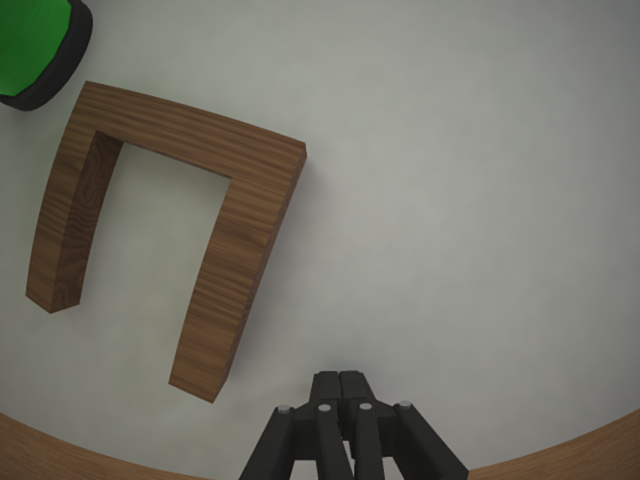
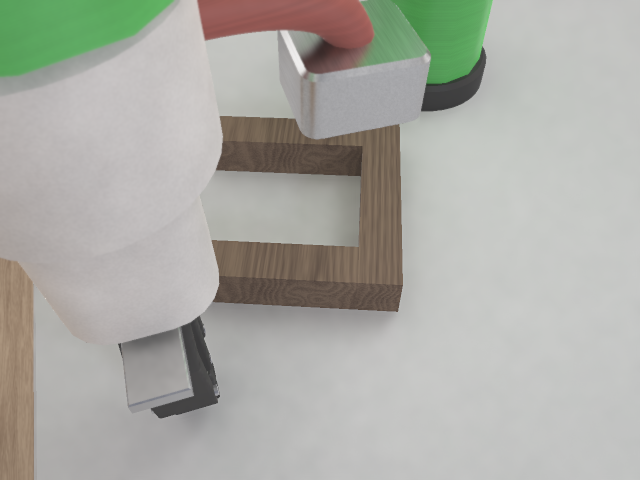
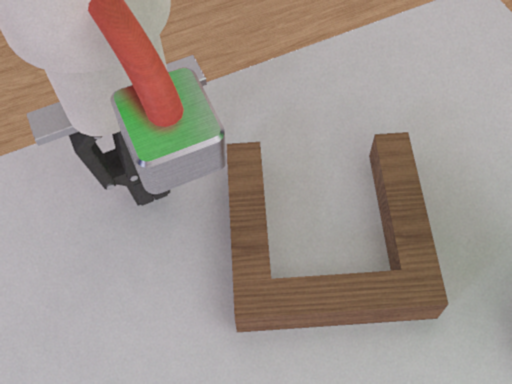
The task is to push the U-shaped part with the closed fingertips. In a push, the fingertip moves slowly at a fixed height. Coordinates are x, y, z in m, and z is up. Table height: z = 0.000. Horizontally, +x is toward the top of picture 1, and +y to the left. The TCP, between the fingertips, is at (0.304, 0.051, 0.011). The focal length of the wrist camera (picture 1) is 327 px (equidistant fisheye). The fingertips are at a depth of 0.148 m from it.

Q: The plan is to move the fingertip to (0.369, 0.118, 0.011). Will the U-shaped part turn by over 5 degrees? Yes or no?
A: No
